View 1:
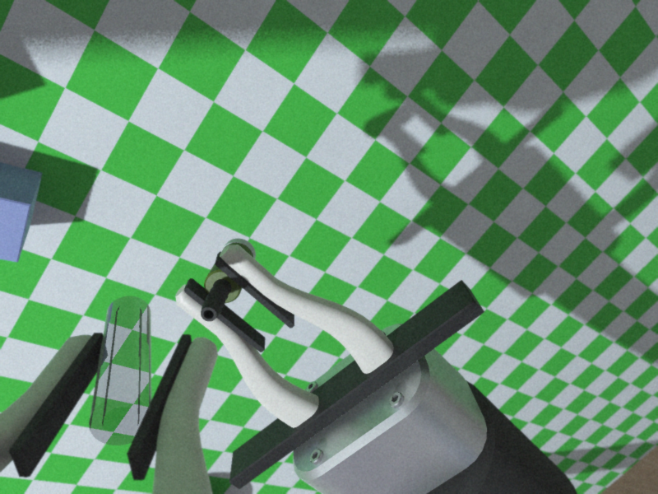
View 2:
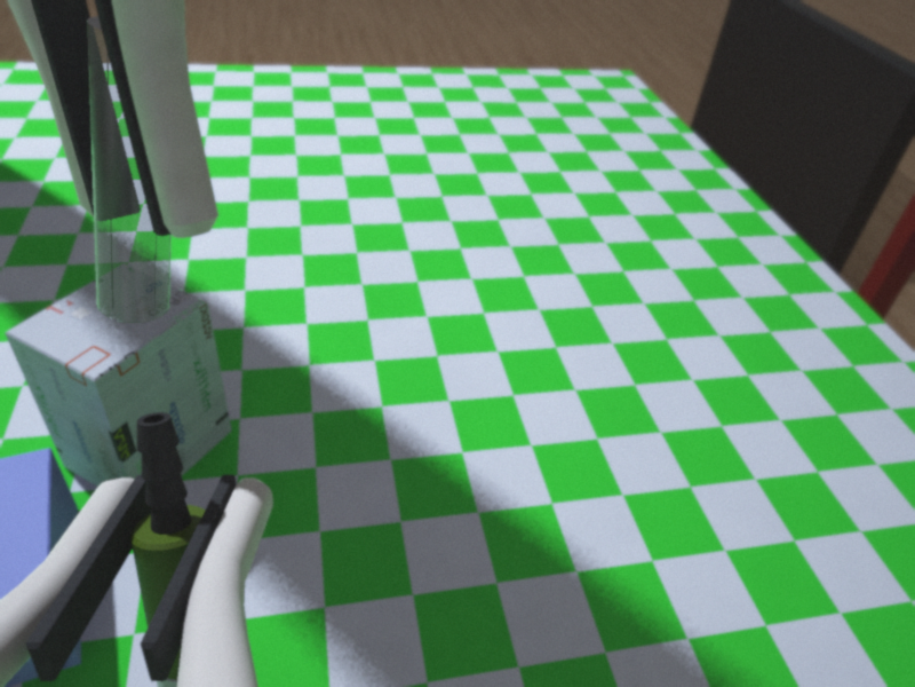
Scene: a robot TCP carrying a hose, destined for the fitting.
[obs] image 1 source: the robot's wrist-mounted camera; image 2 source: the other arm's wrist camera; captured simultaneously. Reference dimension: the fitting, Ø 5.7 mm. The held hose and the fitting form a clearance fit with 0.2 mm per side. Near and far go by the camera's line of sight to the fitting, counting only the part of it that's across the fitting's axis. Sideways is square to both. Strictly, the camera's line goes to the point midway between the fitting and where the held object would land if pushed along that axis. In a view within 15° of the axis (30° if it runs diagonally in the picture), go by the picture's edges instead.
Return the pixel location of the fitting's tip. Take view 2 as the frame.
(153, 418)
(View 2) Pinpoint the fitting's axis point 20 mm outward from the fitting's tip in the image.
(130, 279)
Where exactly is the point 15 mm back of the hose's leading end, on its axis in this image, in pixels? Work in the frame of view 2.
(133, 218)
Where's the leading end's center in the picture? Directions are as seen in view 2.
(133, 306)
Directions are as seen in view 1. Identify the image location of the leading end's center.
(129, 314)
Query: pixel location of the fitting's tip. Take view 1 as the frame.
(208, 314)
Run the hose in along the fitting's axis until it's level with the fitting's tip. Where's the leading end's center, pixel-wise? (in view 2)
(146, 377)
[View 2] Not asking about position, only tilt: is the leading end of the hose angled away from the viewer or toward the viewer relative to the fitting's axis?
Away
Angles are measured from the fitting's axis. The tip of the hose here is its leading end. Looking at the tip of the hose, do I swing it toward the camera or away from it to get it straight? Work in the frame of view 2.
Toward
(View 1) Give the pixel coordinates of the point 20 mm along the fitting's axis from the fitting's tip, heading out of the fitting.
(187, 355)
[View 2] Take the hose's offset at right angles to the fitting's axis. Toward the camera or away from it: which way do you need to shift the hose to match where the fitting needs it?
Toward
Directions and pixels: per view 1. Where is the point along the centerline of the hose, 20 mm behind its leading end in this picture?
(125, 357)
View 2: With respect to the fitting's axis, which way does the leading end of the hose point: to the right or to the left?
Left
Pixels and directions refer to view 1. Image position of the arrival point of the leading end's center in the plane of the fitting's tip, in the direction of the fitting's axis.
(146, 292)
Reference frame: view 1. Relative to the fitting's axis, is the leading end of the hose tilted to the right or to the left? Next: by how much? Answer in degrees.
16° left
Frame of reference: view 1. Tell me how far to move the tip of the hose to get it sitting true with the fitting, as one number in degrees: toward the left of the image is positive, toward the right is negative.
-16°
